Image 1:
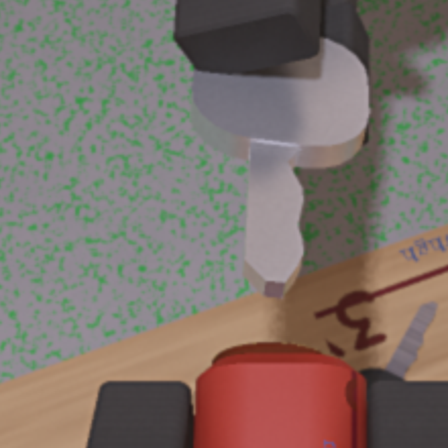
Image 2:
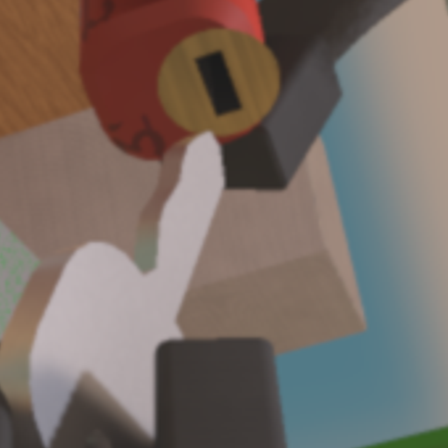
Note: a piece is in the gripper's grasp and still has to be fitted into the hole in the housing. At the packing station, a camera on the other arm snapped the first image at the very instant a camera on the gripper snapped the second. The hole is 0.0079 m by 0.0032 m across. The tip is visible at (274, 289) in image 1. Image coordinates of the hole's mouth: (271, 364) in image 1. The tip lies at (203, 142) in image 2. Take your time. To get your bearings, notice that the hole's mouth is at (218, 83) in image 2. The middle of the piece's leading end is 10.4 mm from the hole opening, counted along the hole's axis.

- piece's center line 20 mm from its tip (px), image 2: (153, 271)
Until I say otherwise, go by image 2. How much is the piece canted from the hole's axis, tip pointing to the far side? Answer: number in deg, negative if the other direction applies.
-4
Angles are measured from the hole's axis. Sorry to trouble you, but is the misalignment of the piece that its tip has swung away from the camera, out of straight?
No
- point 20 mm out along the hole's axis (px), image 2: (232, 188)
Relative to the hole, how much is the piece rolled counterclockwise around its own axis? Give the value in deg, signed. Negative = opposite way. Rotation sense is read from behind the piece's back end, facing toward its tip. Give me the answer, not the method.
+9
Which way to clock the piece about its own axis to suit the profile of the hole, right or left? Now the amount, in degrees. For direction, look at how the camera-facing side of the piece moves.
9° right
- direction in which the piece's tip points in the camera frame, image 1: [0.00, 0.82, -0.57]
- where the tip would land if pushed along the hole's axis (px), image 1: (273, 372)
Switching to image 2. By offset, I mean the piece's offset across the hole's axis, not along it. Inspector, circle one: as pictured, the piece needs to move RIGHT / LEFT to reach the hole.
Right
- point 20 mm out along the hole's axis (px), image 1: (273, 206)
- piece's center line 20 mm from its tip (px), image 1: (277, 175)
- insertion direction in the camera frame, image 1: [0.00, 0.96, -0.28]
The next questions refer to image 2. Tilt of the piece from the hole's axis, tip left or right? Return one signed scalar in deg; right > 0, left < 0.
+18
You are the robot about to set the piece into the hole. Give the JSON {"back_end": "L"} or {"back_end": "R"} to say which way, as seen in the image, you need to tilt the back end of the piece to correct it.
{"back_end": "R"}
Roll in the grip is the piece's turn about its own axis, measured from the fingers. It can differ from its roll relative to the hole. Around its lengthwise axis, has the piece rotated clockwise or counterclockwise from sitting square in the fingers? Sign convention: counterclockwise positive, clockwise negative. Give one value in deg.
+30
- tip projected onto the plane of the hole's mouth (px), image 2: (198, 90)
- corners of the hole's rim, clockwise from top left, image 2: (193, 58), (221, 49), (243, 108), (216, 117)
